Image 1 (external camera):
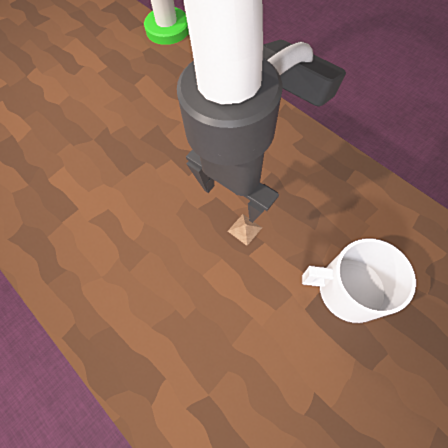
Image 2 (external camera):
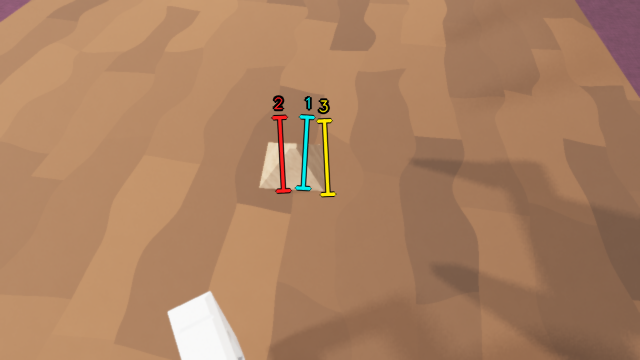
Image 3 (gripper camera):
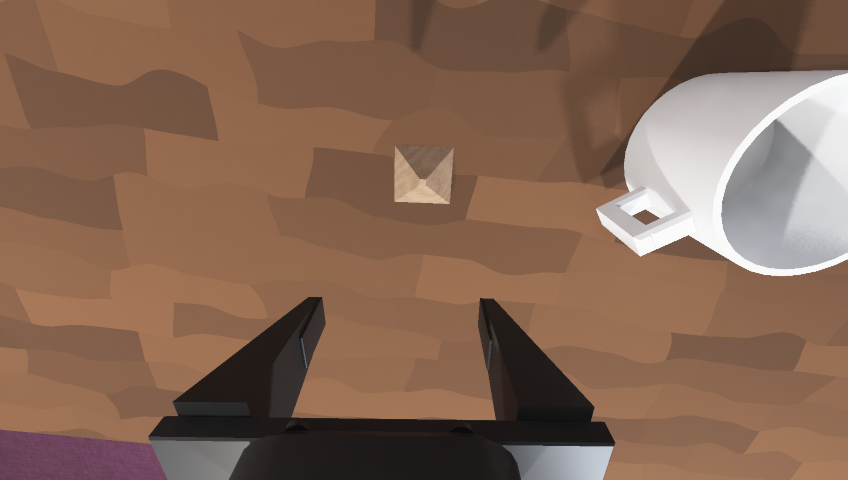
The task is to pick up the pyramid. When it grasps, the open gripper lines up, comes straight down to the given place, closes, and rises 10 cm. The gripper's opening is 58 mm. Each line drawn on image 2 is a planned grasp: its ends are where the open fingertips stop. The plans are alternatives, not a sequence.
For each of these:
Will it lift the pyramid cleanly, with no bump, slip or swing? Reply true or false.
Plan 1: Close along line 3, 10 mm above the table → false
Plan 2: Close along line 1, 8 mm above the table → false
